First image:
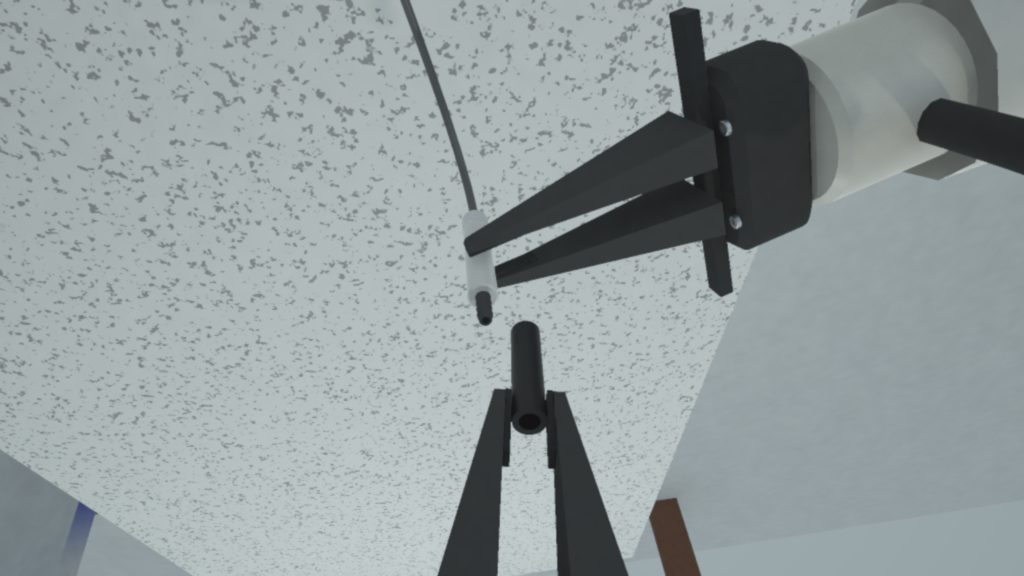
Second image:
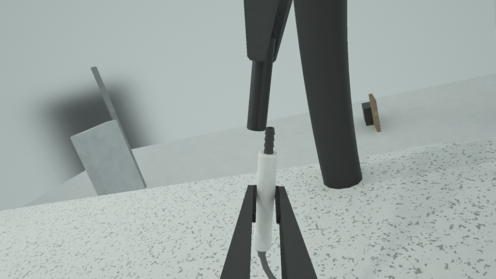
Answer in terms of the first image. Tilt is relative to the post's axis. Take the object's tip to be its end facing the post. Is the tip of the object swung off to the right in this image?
Yes.
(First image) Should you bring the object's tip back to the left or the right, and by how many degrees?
The left, 5°
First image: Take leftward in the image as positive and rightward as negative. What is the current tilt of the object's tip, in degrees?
-5°
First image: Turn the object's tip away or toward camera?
toward
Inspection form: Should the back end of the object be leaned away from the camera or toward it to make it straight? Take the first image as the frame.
The back end should be leaned 2° away from the camera.
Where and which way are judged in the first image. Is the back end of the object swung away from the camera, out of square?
No
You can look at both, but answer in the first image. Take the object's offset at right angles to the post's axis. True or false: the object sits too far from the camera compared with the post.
True
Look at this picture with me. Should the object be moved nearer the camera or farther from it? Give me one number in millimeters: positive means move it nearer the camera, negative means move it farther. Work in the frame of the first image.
+5 mm
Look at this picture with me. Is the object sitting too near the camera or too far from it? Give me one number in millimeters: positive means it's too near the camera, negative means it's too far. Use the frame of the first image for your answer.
-5 mm
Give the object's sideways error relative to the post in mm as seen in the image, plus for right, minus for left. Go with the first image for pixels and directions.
+11 mm
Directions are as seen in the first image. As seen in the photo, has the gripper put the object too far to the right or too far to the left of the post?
It has put it too far to the right.
